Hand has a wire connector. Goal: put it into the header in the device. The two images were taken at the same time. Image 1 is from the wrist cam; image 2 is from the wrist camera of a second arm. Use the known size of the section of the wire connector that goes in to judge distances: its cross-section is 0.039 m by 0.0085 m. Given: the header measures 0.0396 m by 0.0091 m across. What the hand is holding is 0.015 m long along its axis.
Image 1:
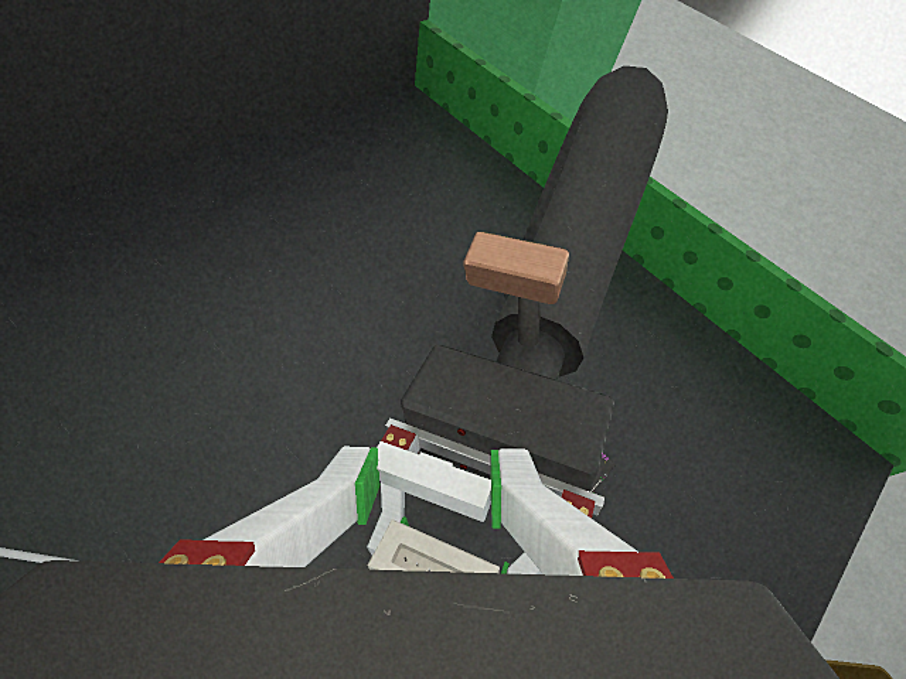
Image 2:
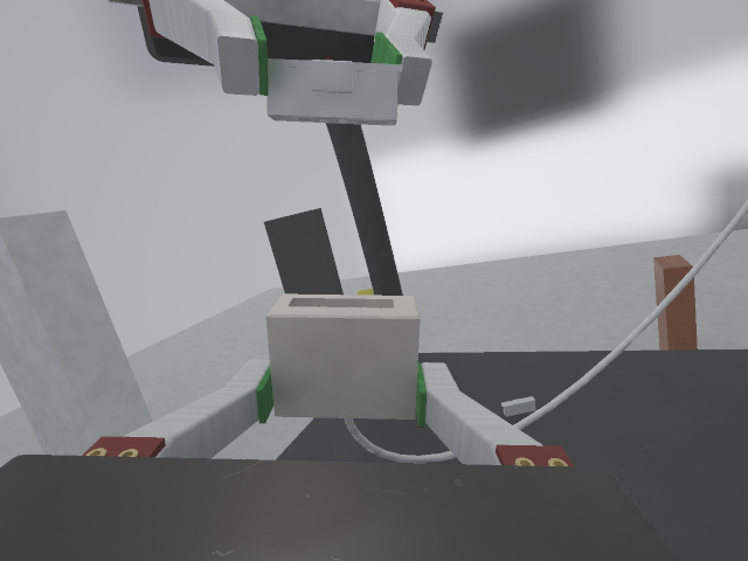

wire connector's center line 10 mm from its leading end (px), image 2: (333, 85)
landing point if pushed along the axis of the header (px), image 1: (443, 552)
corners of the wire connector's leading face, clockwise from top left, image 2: (266, 115), (397, 120), (395, 126), (273, 120)
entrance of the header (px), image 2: (341, 302)
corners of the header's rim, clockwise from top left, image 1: (400, 542), (481, 579), (473, 601), (390, 562)
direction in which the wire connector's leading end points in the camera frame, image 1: [0.10, 0.63, 0.77]
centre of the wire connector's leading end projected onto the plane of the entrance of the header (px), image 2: (337, 311)
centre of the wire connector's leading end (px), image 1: (435, 490)
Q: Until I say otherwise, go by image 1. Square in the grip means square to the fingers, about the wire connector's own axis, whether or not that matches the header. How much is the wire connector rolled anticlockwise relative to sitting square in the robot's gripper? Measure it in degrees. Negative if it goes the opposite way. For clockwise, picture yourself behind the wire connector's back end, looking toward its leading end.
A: -20.3
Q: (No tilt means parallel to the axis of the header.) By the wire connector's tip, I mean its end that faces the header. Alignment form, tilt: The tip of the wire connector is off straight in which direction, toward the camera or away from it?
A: The tip is off straight by 3.1° away from the camera.
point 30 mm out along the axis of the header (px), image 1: (430, 546)
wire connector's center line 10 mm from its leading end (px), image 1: (431, 479)
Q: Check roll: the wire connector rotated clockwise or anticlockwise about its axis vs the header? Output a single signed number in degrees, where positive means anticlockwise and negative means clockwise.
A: 1.1
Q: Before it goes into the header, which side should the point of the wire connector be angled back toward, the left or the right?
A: It should be angled back toward the left.
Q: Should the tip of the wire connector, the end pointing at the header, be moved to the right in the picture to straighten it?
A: No
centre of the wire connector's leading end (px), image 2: (333, 120)
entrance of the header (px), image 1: (434, 570)
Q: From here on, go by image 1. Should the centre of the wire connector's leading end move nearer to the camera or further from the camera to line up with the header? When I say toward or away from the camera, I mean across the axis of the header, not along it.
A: nearer
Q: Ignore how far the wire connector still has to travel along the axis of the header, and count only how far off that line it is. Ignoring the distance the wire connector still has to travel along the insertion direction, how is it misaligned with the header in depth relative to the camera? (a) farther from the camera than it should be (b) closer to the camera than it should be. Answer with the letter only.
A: a
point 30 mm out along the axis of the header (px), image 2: (340, 224)
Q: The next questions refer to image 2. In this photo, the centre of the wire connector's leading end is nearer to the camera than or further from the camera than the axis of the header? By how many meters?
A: 0.0082 m nearer
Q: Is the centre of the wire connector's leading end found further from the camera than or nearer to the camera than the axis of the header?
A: nearer
